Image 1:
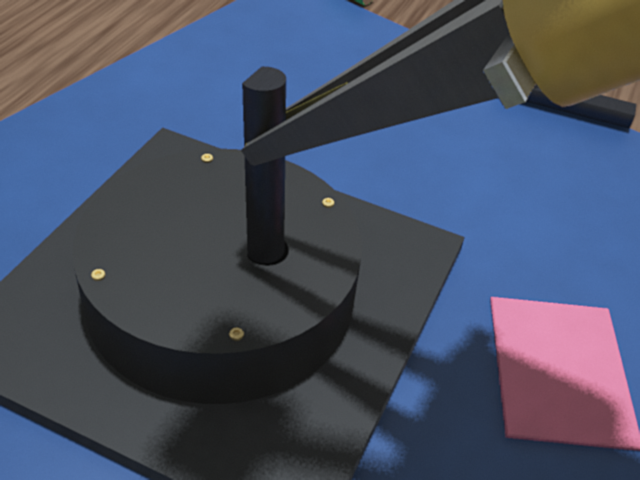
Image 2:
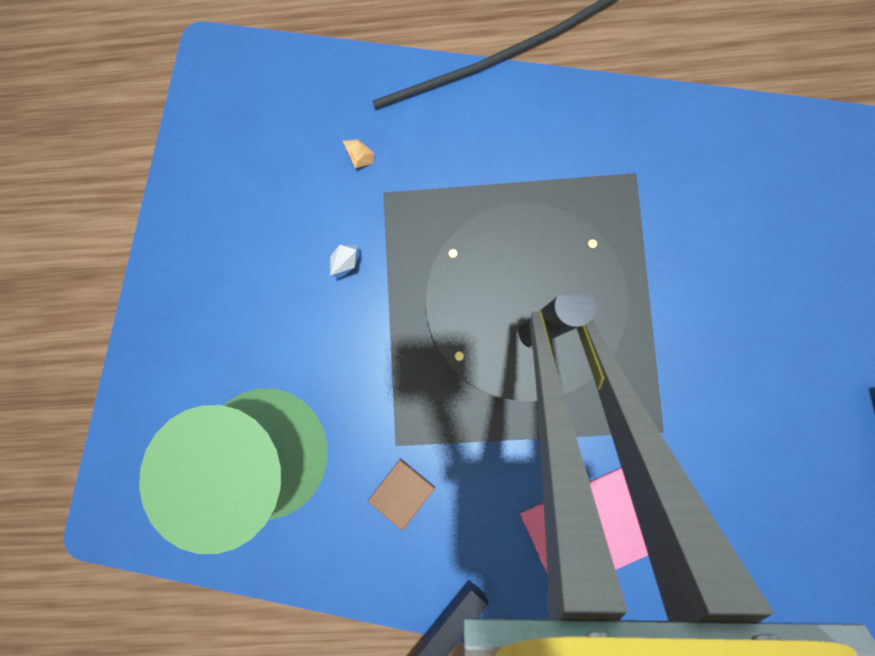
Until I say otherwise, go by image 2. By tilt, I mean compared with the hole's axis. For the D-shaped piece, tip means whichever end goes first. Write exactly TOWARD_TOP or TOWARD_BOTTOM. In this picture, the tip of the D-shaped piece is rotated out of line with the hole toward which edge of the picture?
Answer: TOWARD_BOTTOM
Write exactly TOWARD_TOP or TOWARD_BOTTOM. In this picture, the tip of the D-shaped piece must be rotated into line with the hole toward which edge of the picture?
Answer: TOWARD_TOP
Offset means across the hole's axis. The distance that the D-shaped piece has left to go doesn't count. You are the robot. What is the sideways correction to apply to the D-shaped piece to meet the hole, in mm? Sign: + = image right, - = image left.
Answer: +1 mm
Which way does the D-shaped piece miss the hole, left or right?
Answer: left
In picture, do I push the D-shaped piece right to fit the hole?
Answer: Yes
